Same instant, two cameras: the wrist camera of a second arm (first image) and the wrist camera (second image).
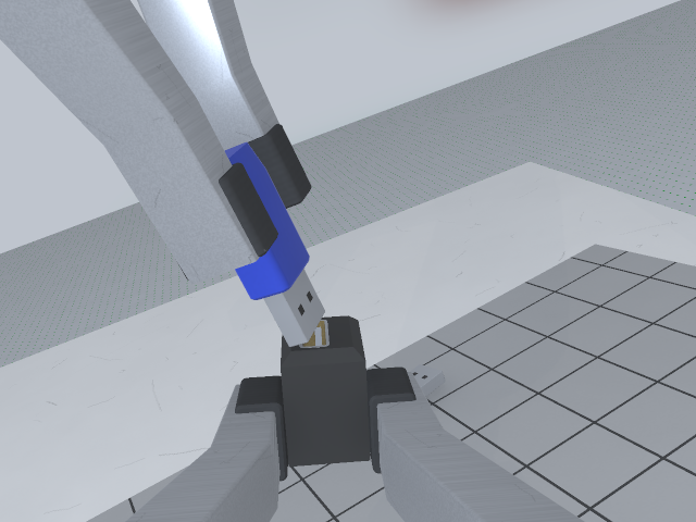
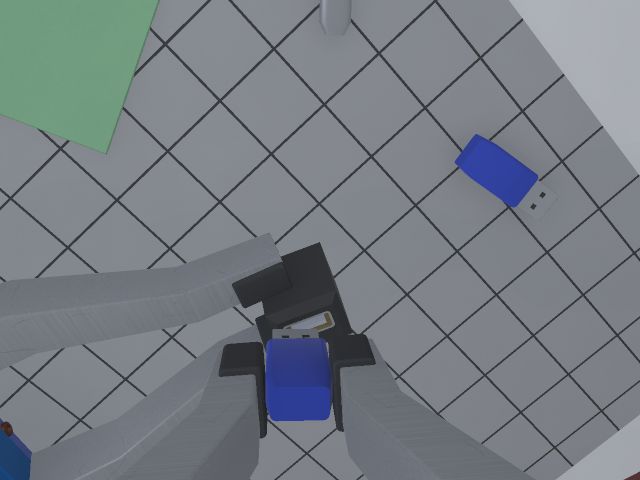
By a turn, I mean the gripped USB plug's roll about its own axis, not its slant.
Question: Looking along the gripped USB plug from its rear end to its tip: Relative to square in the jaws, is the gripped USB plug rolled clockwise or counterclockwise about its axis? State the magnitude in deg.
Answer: clockwise, 4°
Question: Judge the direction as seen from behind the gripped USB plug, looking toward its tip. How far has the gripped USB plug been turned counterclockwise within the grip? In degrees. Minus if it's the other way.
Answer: -4
